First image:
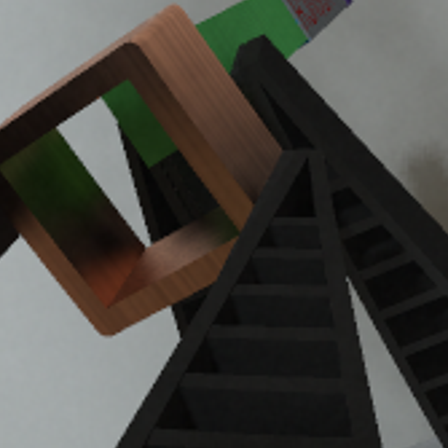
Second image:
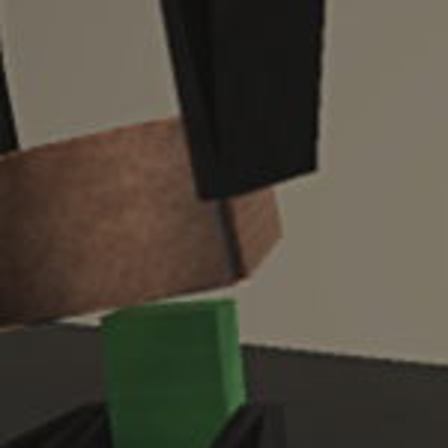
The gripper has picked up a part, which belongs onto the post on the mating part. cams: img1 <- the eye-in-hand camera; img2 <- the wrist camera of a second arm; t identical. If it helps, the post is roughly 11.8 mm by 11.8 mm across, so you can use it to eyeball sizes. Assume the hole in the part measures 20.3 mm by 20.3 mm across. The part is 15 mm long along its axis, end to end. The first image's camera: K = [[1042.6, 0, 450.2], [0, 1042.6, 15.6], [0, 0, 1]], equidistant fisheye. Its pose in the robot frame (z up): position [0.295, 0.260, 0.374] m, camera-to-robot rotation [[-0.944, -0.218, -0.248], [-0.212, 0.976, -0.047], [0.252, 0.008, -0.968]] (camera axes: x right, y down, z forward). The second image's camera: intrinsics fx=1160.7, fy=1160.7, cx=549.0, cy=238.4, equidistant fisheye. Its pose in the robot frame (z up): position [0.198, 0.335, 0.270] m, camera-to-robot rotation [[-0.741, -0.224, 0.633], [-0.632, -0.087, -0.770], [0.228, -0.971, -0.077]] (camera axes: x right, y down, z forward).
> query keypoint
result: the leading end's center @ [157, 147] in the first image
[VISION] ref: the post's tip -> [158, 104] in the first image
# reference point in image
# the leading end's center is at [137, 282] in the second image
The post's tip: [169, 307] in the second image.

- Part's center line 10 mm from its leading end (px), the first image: [130, 182]
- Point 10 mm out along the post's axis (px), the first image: [132, 122]
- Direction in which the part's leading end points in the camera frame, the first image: [0.06, -0.28, 0.96]
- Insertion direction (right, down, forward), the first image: [0.02, -0.12, 0.99]
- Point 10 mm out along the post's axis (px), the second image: [161, 207]
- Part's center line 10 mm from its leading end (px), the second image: [115, 181]
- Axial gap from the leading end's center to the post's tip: 3 mm
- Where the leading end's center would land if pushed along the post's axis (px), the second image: [140, 313]
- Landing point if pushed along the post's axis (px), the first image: [165, 141]

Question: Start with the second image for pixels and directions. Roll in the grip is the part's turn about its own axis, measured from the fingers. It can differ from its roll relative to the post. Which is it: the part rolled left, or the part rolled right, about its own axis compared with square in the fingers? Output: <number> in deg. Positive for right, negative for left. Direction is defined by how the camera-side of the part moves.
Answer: +29.8

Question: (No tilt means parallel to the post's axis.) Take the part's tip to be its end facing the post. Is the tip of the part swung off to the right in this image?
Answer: Yes.

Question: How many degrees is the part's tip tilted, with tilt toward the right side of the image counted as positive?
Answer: 8.0°

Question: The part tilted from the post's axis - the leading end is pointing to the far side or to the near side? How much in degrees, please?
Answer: Far side, 4.6 deg

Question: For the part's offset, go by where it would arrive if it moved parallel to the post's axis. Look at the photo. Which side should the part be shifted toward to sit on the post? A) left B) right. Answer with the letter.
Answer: B

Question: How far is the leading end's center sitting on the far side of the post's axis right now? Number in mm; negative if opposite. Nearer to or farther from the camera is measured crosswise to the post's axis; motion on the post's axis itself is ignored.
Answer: -4

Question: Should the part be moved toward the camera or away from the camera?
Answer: away from the camera

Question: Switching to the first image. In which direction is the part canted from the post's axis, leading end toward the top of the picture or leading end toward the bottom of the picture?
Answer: Up

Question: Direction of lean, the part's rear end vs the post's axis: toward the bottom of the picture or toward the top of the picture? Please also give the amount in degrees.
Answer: Down, 8.9 deg
